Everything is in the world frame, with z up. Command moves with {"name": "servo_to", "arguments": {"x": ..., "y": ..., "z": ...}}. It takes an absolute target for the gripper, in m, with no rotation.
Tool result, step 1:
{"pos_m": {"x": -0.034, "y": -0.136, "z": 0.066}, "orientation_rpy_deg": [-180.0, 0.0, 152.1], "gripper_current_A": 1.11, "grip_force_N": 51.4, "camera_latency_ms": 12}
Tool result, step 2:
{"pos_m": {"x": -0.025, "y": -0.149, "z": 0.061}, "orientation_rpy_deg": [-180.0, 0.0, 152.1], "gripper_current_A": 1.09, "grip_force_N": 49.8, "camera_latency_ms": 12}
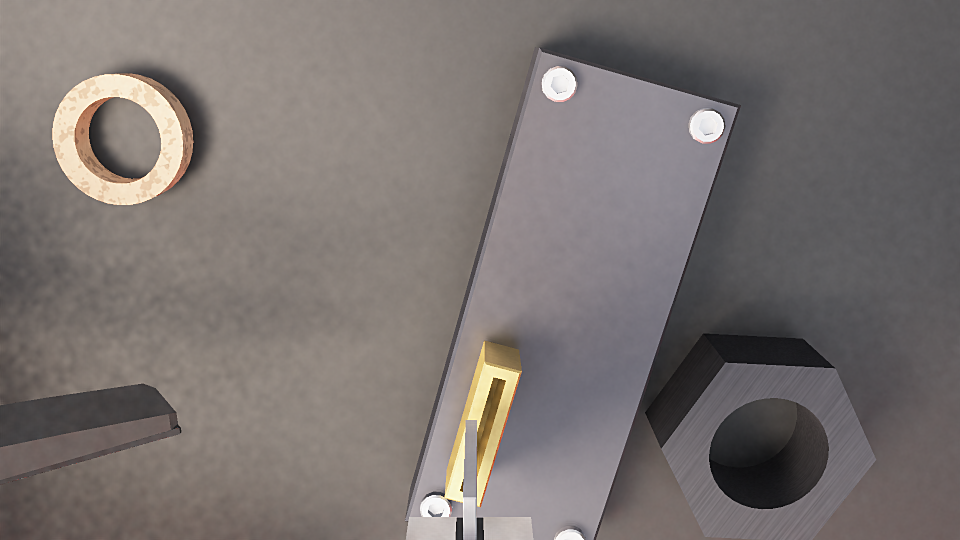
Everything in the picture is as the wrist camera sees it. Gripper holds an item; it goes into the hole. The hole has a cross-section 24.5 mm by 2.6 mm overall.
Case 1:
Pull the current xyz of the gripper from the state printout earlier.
{"x": -0.025, "y": -0.149, "z": 0.061}
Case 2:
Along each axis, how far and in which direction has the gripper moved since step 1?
{"x": 0.009, "y": -0.013, "z": -0.005}
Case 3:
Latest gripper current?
1.09 A
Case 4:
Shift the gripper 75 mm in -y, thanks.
{"name": "servo_to", "arguments": {"x": -0.025, "y": -0.224, "z": 0.061}}
